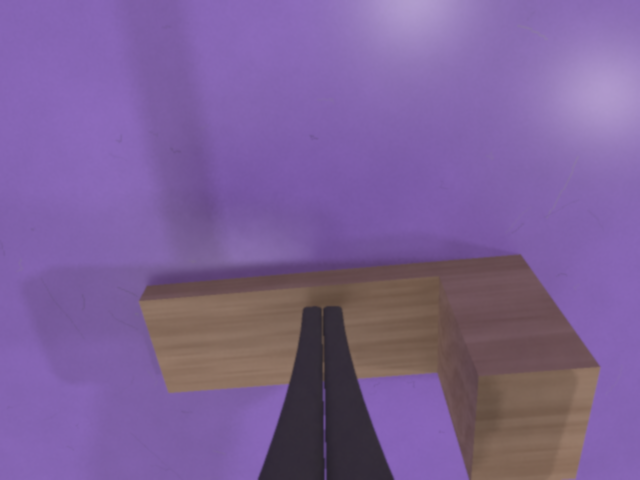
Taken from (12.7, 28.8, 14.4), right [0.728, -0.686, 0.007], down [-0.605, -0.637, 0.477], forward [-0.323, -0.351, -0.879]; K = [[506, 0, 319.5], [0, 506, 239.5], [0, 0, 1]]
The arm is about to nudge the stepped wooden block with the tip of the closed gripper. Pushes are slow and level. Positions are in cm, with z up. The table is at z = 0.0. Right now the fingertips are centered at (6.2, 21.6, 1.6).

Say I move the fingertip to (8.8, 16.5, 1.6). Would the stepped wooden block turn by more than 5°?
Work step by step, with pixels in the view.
The push goes from (322, 316) to (485, 362).
In the view, it goes mostly right.
The center of mass is at (417, 348). Projected to the push's height, it's at (416, 342).
The push's line passes through the center of mass.
Pushing right, through the center of mass, slides it with almost no turn.
Answer: No

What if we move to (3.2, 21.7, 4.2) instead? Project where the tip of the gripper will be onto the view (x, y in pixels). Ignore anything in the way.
(248, 427)

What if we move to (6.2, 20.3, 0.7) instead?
(350, 323)

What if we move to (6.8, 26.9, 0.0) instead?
(216, 171)

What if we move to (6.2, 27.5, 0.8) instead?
(181, 179)

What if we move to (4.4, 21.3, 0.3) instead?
(290, 328)

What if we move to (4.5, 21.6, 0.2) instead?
(287, 318)

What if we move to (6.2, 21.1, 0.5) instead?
(333, 306)
